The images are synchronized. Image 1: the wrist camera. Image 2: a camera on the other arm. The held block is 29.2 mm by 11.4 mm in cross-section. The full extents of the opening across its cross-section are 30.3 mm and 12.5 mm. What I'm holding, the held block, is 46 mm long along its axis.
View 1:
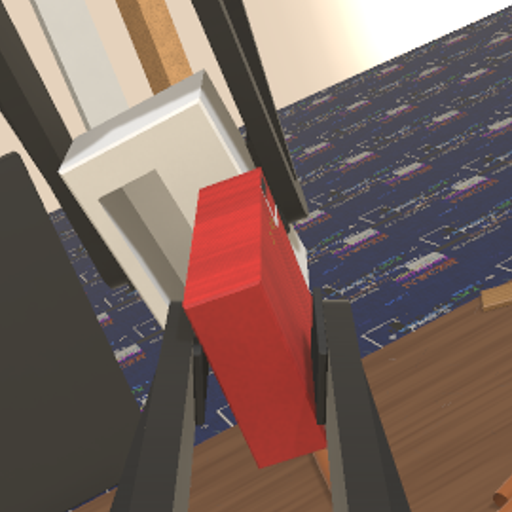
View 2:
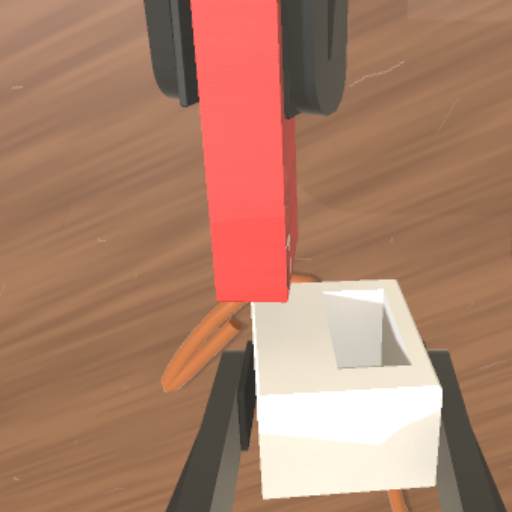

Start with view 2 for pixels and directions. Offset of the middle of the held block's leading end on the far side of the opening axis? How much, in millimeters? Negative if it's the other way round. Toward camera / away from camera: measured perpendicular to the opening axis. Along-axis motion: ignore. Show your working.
View 2: tip at (261, 266), opening at (362, 325)
View 1: tip at (259, 250), opening at (168, 251)
Let g be the gap along the axis, d the offset away from view 2's camera, and s the offset to the right in view 2
s ≈ -17.9 mm
In view 2 it looks 10.0 mm out along the axis: 0.89 g + 0.45 d + 0.03 s = 10.0
In view 1 it looks 15.9 mm across the axis (right is positive): 0.58 d - 0.81 s = 15.9
Solving: g = 10.6 mm, d = 2.4 mm
So: 2.4

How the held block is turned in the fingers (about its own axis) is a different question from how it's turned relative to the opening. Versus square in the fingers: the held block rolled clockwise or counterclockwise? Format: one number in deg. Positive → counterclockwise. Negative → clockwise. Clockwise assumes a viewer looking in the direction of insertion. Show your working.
Across its tip, its midline runs from (228, 266) to (293, 266)
Square in the fingers, that would run from (232, 261) to (290, 271)
So it's rolled about 21° counterclockwise
So: 21

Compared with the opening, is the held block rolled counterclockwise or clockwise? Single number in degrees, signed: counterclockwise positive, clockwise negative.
-7

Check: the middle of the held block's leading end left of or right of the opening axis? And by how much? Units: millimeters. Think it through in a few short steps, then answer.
Tip at (261, 266), opening at (362, 325)
Gap along the axis ≈ 10.6 mm
Pushed straight in, it lands at (263, 320)
Its miss has a component of 98.6 px left
Scale that way ≈ 5.51 px/mm
Offset = 98.6 / 5.51 = 17.9 mm
So: left, 17.9 mm
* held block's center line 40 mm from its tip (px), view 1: (259, 360)
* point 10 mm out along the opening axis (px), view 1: (164, 273)
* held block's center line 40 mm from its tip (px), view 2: (247, 18)
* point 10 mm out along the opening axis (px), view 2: (363, 274)
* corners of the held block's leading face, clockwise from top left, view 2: (238, 235), (298, 236), (287, 303), (217, 302)
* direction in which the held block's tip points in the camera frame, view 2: [-0.02, 0.84, 0.54]
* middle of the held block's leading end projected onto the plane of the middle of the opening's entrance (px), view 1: (259, 227)
